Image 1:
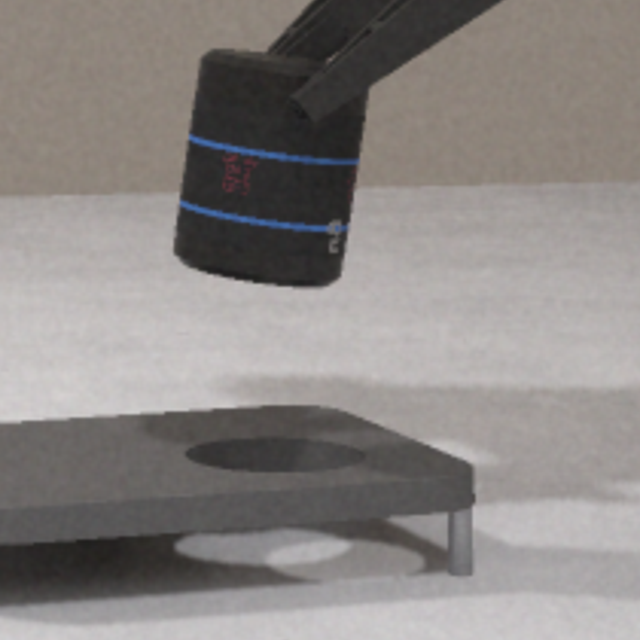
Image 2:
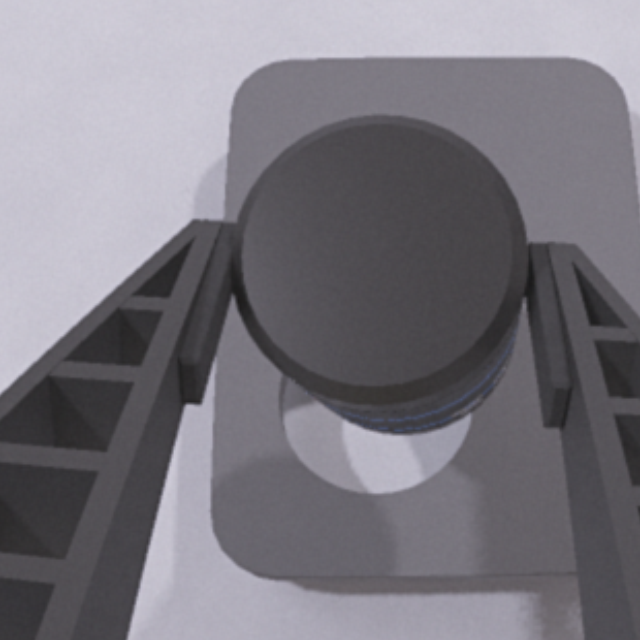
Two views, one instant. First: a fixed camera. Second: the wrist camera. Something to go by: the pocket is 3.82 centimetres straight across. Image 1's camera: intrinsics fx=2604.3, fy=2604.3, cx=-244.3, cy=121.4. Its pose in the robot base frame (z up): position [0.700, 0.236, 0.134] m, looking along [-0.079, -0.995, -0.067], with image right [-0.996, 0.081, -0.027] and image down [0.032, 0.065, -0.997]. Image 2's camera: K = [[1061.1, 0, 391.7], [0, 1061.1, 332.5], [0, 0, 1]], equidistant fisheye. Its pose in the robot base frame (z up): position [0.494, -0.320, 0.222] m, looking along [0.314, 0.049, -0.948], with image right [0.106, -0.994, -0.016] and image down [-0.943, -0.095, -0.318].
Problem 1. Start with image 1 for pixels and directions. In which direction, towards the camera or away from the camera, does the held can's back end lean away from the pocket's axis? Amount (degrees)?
towards, 1 degree
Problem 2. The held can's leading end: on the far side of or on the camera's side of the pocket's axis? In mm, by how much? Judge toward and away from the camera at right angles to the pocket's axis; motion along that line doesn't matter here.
far side, 5 mm
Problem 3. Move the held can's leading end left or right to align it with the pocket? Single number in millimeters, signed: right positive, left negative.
+4
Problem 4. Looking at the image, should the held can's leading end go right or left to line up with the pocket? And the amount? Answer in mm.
right, 4 mm
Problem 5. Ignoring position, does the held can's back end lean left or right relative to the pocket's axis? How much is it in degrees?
right, 9 degrees
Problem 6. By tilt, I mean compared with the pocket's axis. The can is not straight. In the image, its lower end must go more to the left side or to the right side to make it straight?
right
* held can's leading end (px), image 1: (255, 272)
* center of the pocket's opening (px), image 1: (274, 454)
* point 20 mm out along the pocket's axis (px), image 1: (273, 362)
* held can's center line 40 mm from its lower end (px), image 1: (282, 89)
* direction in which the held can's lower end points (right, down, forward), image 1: [-0.12, 0.99, 0.11]
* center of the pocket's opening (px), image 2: (375, 397)
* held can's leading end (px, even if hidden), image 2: (403, 324)
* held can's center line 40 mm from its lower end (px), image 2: (380, 264)
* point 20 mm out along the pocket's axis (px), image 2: (372, 367)
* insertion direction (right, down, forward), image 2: [0.02, 0.32, 0.95]
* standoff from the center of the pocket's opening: 39 mm
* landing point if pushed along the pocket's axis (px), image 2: (405, 389)
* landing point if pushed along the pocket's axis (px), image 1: (257, 450)
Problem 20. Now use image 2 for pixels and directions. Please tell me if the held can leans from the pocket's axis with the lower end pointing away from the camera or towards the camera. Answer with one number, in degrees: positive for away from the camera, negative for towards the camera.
+8
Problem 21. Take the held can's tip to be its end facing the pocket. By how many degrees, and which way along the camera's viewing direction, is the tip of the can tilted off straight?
8° away from the camera
